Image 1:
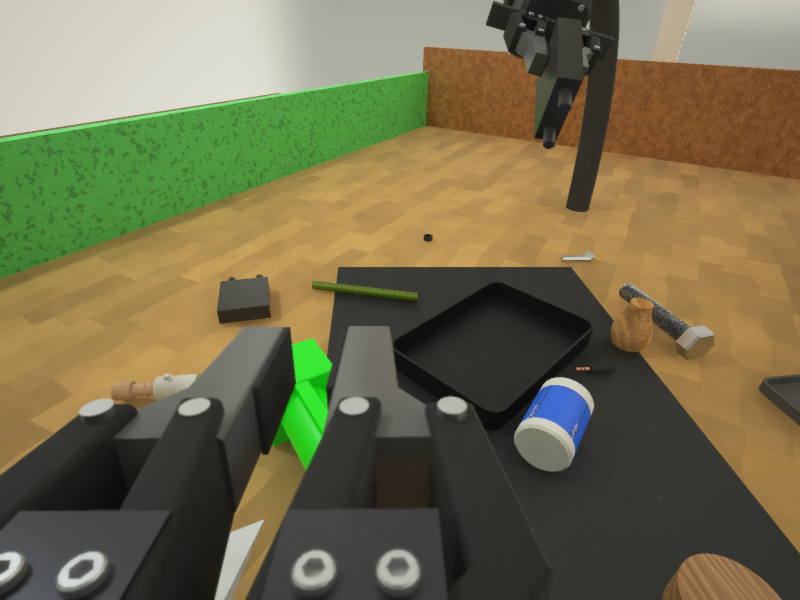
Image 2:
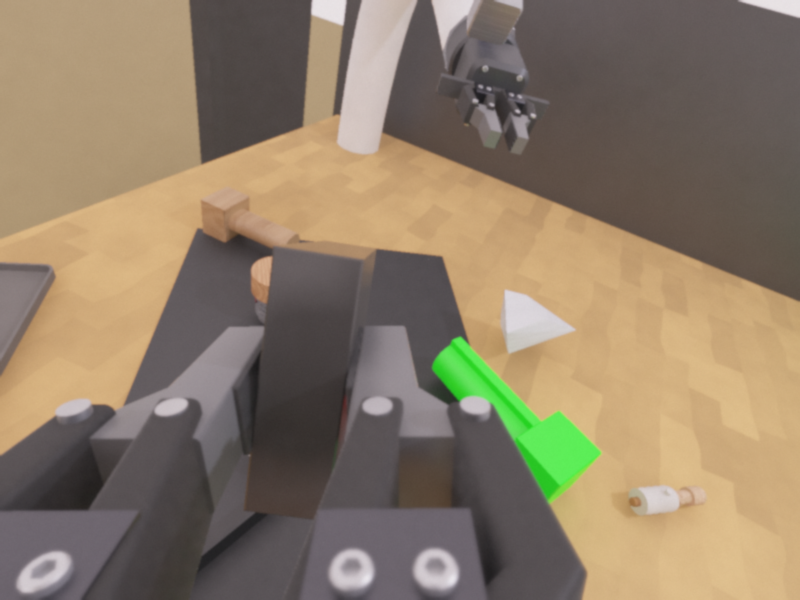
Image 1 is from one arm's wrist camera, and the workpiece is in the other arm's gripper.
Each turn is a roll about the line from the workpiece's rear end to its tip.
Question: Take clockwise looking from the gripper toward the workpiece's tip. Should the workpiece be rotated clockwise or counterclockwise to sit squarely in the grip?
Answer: Counterclockwise
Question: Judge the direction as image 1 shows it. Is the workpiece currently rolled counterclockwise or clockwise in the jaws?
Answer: Counterclockwise
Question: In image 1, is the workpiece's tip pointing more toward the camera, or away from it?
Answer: Toward
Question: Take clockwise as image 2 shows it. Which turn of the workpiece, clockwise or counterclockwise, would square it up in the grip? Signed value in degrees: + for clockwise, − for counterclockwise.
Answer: -9.0
